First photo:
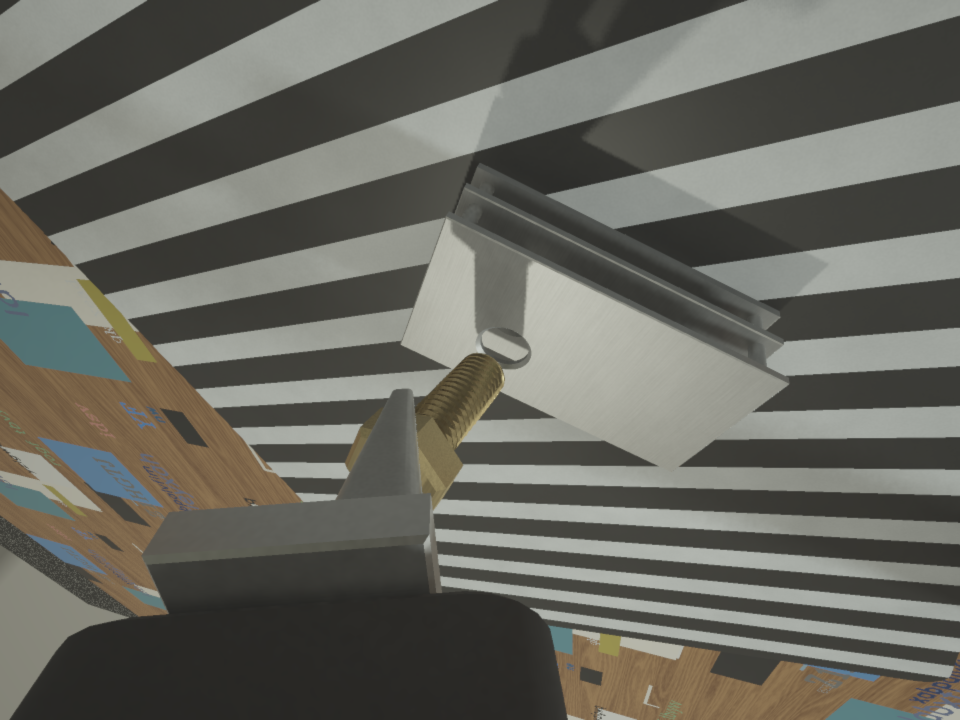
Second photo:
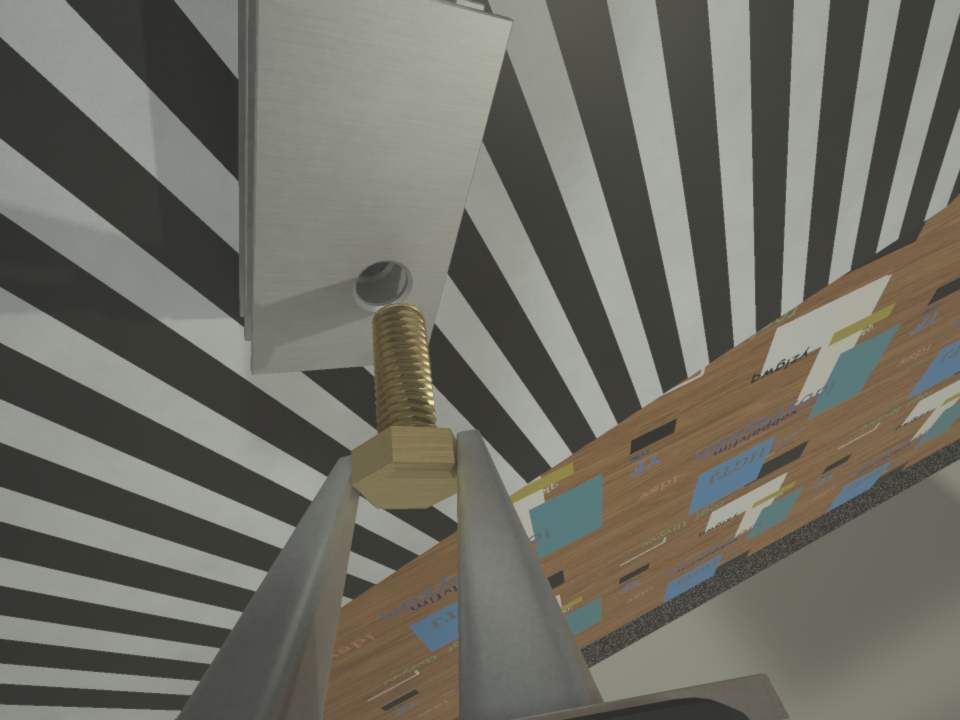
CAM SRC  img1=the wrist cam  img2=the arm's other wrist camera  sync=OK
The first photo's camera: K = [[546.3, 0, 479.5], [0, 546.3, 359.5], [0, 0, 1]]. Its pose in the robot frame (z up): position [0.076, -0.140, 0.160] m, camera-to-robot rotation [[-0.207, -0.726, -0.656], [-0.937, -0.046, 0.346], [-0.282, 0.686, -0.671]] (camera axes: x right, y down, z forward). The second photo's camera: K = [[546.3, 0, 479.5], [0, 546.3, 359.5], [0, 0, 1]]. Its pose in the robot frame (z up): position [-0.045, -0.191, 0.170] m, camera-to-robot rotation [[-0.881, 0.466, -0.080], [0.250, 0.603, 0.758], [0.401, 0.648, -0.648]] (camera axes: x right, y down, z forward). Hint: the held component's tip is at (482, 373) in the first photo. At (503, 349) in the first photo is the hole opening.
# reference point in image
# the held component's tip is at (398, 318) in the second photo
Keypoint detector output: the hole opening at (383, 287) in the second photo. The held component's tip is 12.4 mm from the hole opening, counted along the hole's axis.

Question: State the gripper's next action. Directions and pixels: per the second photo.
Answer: Swing the held component's tail end 17 deg to the right and 5 deg toward the viewer, pivoting on its tip. Shift the held component 3.5 mm toward the viewer. Then guide it straight in.
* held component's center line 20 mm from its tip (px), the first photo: (454, 405)
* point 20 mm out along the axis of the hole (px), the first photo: (486, 392)
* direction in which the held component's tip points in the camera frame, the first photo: [0.41, -0.44, 0.80]
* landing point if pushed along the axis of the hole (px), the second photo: (386, 295)
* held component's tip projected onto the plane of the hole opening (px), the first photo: (493, 347)
